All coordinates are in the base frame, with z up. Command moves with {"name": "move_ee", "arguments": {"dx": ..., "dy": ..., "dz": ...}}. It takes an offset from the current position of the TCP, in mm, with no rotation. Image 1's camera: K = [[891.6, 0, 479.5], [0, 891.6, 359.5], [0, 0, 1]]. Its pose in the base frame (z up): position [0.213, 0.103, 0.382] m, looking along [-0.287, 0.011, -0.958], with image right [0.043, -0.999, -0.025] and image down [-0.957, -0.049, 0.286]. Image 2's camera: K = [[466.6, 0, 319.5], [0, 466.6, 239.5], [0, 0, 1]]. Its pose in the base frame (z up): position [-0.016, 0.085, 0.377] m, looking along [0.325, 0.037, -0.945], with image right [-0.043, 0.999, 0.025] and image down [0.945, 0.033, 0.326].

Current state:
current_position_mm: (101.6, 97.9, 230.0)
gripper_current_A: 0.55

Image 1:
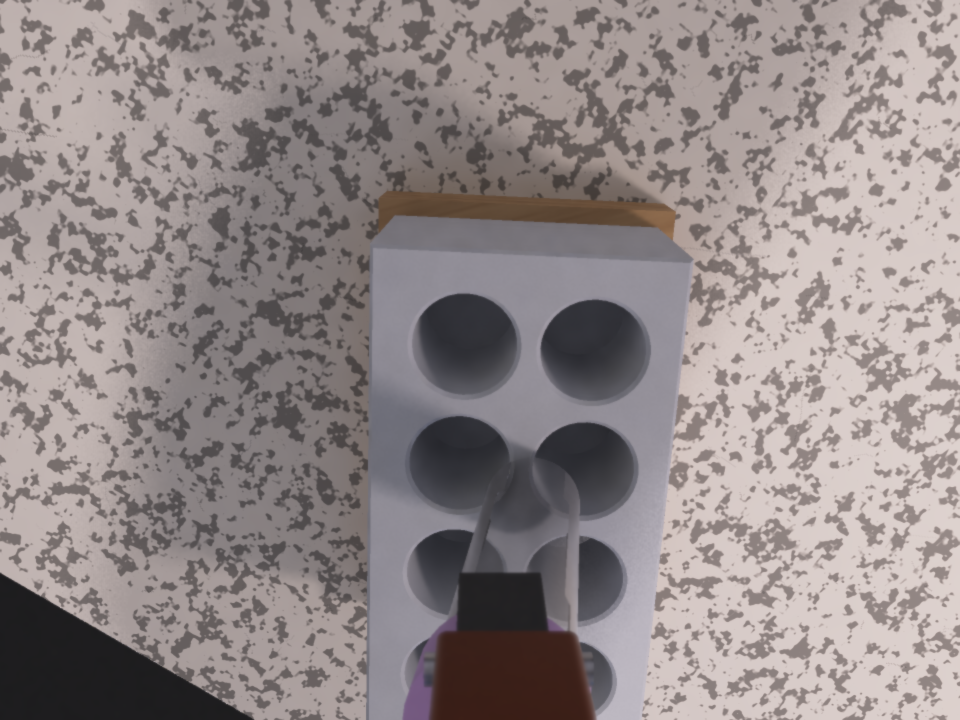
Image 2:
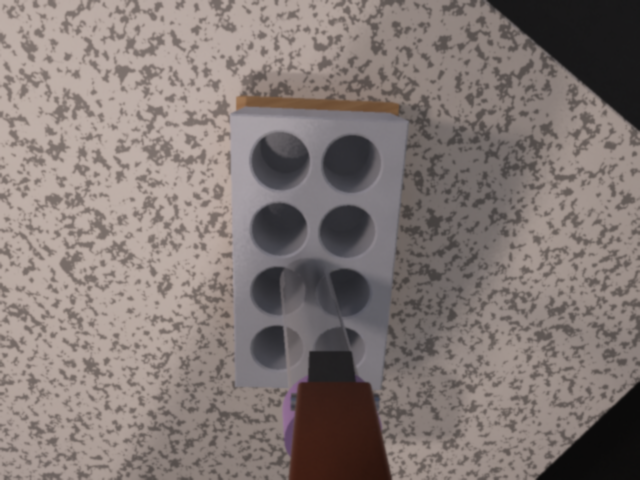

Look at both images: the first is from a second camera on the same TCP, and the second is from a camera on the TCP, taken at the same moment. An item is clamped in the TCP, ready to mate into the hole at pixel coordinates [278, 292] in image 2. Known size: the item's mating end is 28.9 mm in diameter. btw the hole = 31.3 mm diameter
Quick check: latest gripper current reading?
0.55 A

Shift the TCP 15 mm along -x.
{"name": "move_ee", "arguments": {"dx": -15.0, "dy": 0.0, "dz": 0.0}}

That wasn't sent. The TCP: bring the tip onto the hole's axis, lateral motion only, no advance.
{"name": "move_ee", "arguments": {"dx": 9.6, "dy": -15.1, "dz": 0.0}}
